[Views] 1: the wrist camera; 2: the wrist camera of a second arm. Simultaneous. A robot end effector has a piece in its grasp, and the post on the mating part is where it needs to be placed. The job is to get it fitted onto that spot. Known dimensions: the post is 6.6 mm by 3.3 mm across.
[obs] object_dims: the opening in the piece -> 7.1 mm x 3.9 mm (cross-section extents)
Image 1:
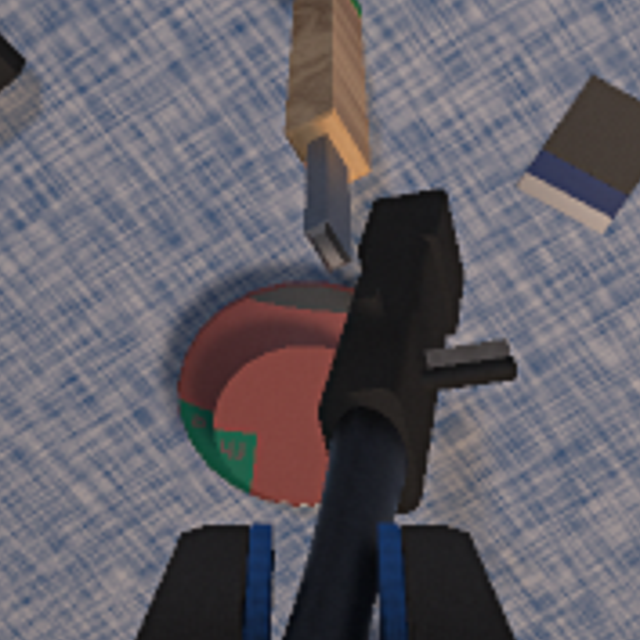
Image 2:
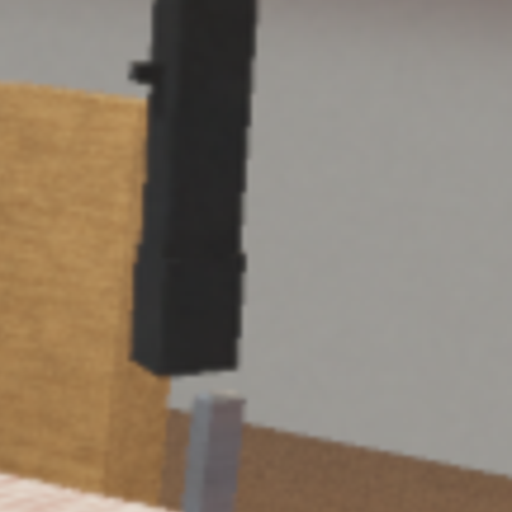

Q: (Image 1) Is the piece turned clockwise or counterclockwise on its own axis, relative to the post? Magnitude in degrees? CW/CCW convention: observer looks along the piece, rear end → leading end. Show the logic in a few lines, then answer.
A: Across its leading end, its midline runs from [382, 245] to [456, 233]
Matched to the post, that would run from [386, 254] to [452, 224]
So it's rolled about 16° clockwise
=> clockwise, 16°

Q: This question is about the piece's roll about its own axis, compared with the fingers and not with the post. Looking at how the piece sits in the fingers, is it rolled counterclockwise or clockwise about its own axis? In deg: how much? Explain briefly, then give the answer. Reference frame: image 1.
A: Across its leading end, its midline runs from [382, 245] to [456, 233]
Square in the fingers, that would run from [381, 237] to [456, 241]
So it's rolled about 13° counterclockwise
=> counterclockwise, 13°

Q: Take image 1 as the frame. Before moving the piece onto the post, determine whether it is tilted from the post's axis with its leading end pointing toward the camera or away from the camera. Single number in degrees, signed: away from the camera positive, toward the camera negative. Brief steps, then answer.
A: If it were straight, the piece would be seen about 26° from end-on
It's seen about 21° from end-on
Its rear end leans 26 - 21 = 5° toward the camera, so its leading end points away from the camera
=> 5

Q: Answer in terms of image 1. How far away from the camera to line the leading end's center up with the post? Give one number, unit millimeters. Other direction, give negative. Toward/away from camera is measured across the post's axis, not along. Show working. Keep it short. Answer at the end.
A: Image 1: leading end at [419, 239], post at [328, 249]
Image 2: leading end at [183, 364], post at [220, 391]
Let g be the gap along the axis, d the offset away from image 1's camera, and s the offset to the right in image 1
s ≈ 11.5 mm
In image 1 it looks -1.3 mm out along the axis: 0.43 g + 0.9 d - 0.06 s = -1.3
In image 2 it looks 3.2 mm out along the axis: 0.98 g + 0.07 d + 0.17 s = 3.2
Solving: g = 1.4 mm, d = -1.3 mm
=> 1.3
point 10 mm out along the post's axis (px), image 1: [328, 286]
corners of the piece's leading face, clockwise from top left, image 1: [372, 198], [445, 186], [466, 279], [393, 291]
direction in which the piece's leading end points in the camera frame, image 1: [0.14, -0.30, 0.95]
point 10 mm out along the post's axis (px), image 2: [228, 318]
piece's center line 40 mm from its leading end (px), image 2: [201, 79]
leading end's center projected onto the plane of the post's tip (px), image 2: [182, 373]
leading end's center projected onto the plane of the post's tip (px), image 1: [418, 235]

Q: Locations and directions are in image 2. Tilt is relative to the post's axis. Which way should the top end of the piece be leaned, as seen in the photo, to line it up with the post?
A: Right

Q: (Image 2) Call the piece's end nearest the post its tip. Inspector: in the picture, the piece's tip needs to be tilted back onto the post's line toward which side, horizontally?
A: Left

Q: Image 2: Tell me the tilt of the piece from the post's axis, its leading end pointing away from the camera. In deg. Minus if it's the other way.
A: 9
